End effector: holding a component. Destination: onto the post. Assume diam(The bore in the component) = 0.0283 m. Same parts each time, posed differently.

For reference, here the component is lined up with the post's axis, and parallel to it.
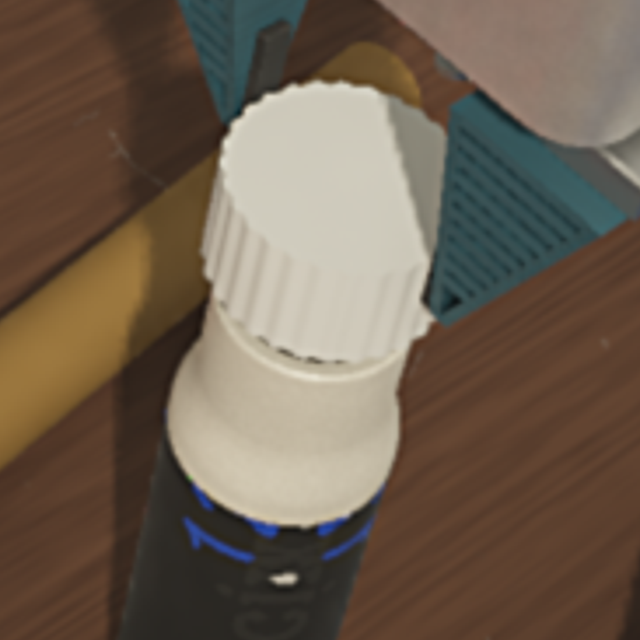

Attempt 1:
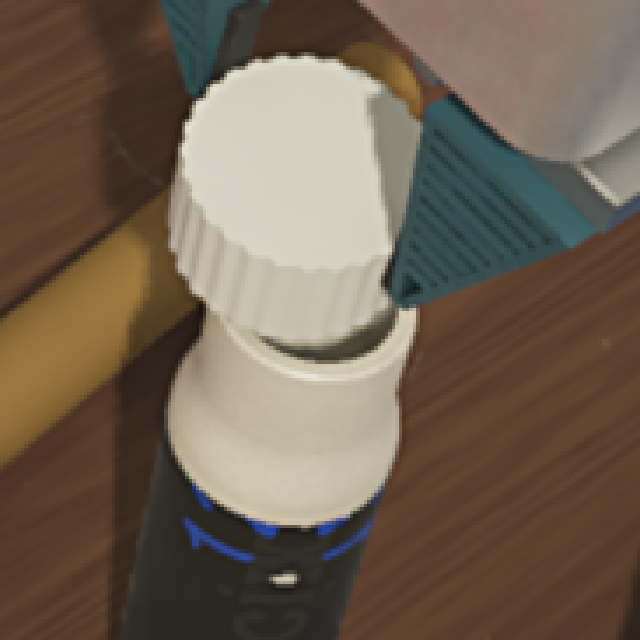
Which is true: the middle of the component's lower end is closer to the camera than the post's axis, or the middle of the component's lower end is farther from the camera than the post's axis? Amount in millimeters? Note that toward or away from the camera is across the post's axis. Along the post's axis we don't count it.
farther, 3 mm
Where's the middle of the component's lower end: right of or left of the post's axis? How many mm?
left, 5 mm

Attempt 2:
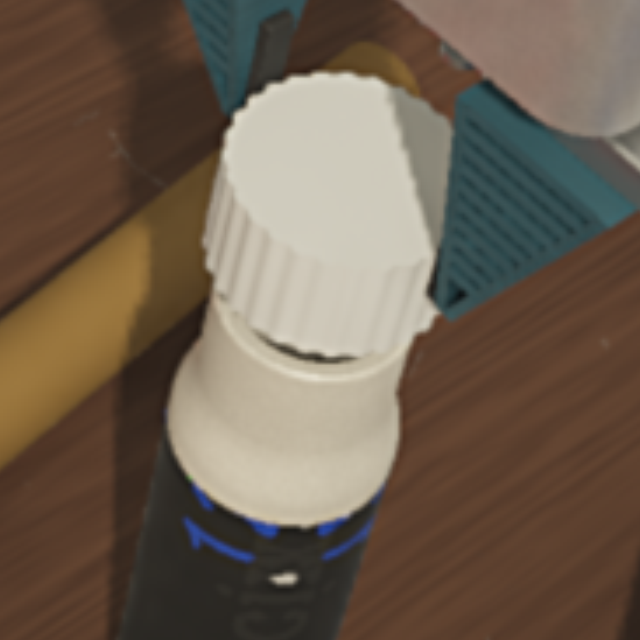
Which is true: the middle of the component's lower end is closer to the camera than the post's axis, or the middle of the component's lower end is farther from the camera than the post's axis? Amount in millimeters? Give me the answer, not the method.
closer, 2 mm
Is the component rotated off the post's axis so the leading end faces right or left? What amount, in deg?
left, 1°

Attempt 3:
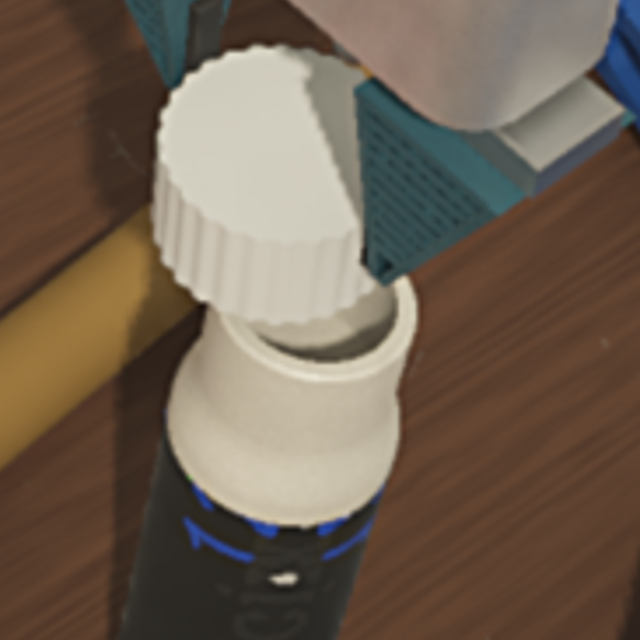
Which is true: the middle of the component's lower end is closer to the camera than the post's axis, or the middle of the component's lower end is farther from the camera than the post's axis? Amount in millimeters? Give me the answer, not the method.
farther, 5 mm
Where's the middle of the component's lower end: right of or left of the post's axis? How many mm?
left, 8 mm
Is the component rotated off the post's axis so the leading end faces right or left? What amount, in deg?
right, 3°

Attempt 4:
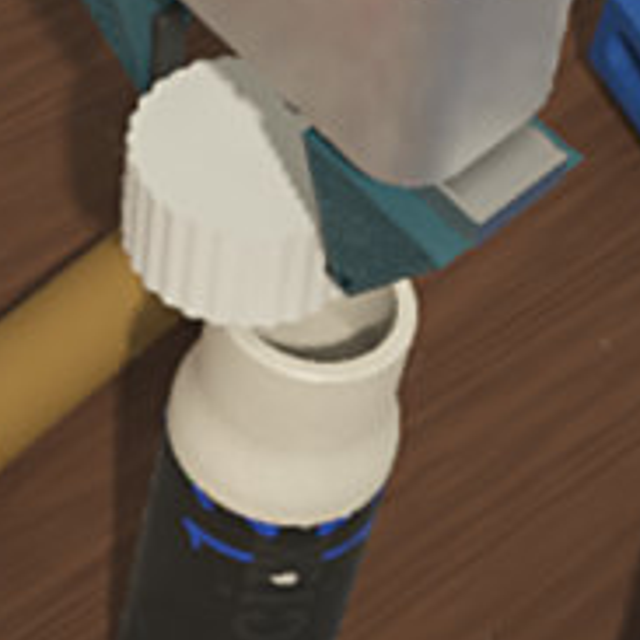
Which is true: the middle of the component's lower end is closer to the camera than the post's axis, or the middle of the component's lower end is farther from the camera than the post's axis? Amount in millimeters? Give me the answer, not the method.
farther, 6 mm
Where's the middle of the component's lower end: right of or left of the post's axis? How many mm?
left, 12 mm
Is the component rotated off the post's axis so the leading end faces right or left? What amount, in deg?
right, 4°

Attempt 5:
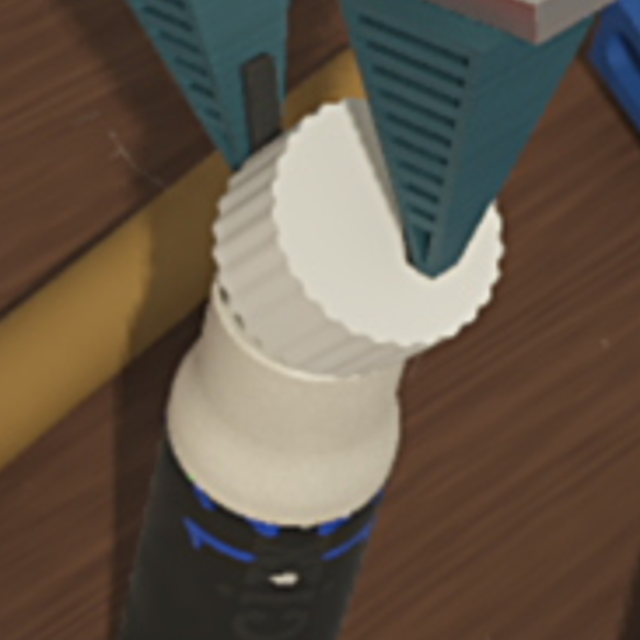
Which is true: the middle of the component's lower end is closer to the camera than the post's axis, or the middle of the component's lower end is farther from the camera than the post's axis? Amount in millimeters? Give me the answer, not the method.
0 mm
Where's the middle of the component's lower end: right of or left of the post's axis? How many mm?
0 mm
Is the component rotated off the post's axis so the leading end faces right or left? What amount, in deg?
left, 21°

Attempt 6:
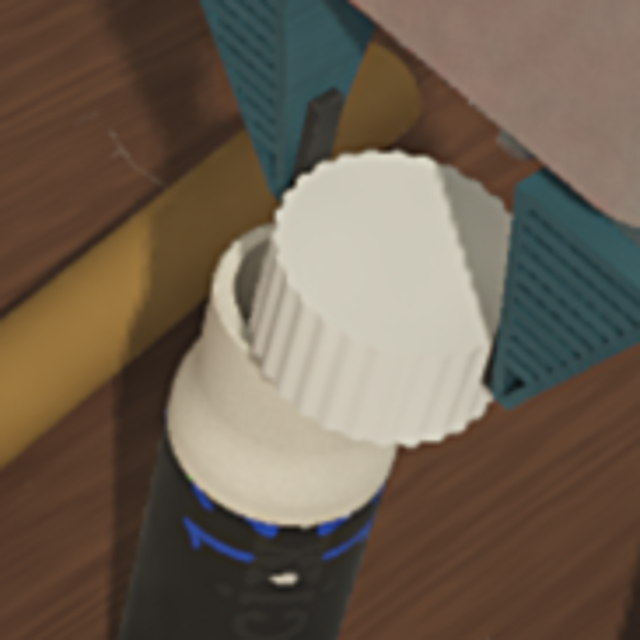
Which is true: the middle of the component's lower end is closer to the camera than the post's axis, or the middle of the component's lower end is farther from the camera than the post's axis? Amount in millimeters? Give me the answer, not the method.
closer, 13 mm
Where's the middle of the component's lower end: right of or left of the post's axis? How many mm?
right, 9 mm
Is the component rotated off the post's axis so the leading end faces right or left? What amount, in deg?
left, 1°

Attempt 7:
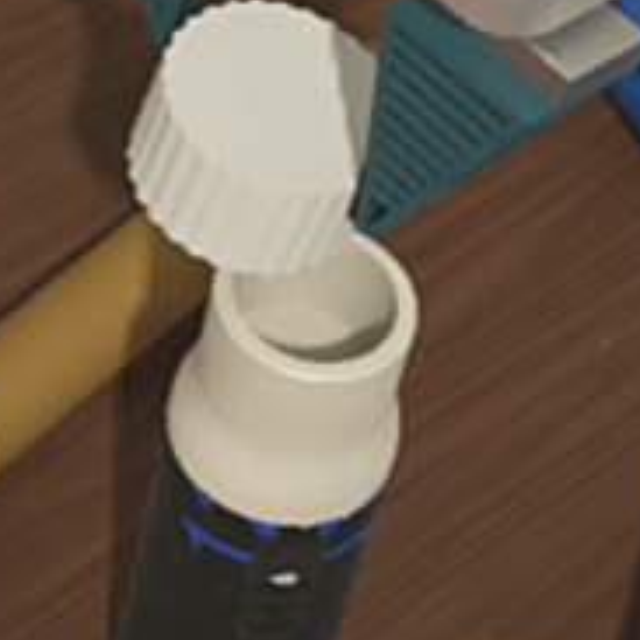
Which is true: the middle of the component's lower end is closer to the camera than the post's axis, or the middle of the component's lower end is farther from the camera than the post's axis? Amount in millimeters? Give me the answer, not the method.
farther, 12 mm
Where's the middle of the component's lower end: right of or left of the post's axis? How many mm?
left, 13 mm
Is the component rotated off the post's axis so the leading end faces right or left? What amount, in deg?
left, 8°
